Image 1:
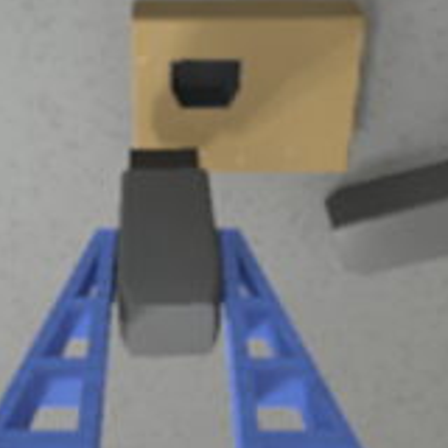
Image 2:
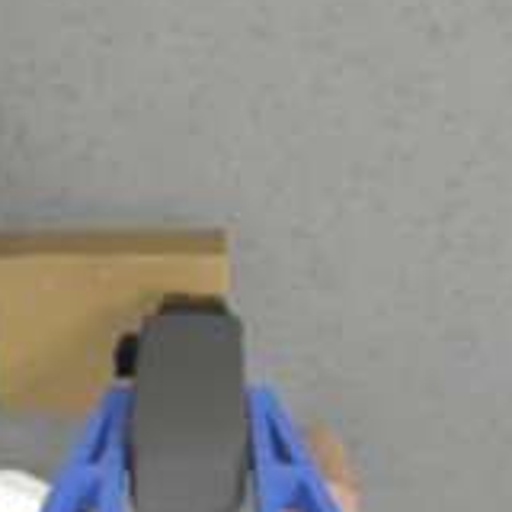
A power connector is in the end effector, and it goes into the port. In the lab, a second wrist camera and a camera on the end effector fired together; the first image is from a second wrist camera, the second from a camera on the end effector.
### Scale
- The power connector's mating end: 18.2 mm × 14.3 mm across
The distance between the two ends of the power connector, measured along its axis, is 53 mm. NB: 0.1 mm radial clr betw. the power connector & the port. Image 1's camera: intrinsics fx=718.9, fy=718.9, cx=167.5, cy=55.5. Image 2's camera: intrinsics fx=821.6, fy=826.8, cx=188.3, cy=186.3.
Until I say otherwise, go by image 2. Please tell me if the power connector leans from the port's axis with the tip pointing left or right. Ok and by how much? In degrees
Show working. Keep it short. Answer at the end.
Tip at (193, 319)
50 mm back along its center line: (186, 477)
If it were straight, that would be at (195, 484)
The difference has a component of 9.1 px left
At about 5.53 px/mm, that's 9.1 / 5.53 = 1.6 mm
Its tail end leans asin(1.6 / 50) = 2° that way, so its tip points right
=> 2° right
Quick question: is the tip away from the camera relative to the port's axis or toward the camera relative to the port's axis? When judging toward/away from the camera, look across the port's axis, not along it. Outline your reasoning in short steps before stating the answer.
Image 2: tip at (193, 319), port at (149, 356)
Image 1: tip at (163, 169), port at (205, 84)
Let g be the gap along the axis, d the offset away from image 2's camera, and s the offset to the right in image 2
s ≈ 10.5 mm
In image 2 it looks -9.0 mm out along the axis: 0.62 g + 0.78 d - 0.03 s = -9.0
In image 1 it looks 21.6 mm out along the axis: 0.49 g - 0.86 d - 0.12 s = 21.6
Solving: g = 11.3 mm, d = -20.1 mm
=> toward
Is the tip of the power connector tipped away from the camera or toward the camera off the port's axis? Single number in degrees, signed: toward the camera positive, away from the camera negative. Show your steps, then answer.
If it were straight, the power connector would be seen about 36° from end-on
It's seen about 34° from end-on
Its tail end leans 36 - 34 = 2° toward the camera, so its tip points away from the camera
=> -2
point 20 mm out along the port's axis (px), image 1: (209, 124)
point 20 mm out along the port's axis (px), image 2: (146, 409)
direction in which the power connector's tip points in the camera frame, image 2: [0.03, -0.42, 0.91]
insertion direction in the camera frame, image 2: [0.00, -0.45, 0.89]
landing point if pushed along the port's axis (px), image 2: (193, 292)
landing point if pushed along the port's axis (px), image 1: (163, 145)
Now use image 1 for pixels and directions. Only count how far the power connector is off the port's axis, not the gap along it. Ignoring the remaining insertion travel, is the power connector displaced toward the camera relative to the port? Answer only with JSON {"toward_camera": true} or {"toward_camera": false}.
{"toward_camera": false}
